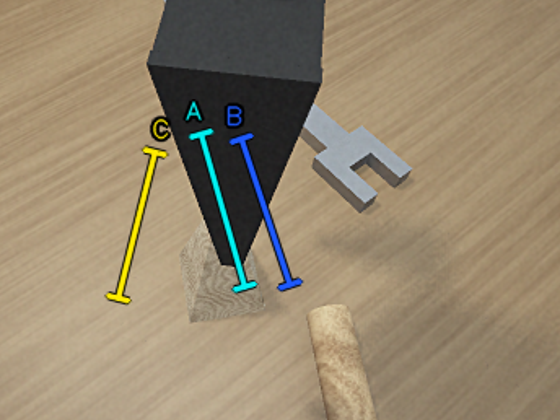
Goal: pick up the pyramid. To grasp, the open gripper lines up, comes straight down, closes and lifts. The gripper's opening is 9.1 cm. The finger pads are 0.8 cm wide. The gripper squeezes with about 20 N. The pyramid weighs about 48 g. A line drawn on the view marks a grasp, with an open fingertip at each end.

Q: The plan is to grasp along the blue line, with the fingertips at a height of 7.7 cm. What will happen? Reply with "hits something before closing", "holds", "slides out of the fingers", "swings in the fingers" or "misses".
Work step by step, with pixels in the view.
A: Open fingertips: (241, 138) and (289, 284)
Way in: clear.
Between the pads: nothing. They close 1.2 cm to the side of it.
Answer: misses
